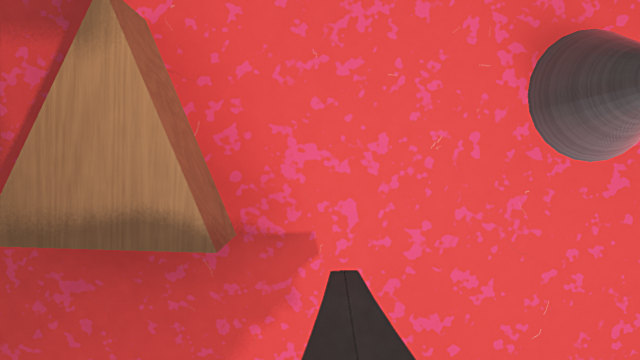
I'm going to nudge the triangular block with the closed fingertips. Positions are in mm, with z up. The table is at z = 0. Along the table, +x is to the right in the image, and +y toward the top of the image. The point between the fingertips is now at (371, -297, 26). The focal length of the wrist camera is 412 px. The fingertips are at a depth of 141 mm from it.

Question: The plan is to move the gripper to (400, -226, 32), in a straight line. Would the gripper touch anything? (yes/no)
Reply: no
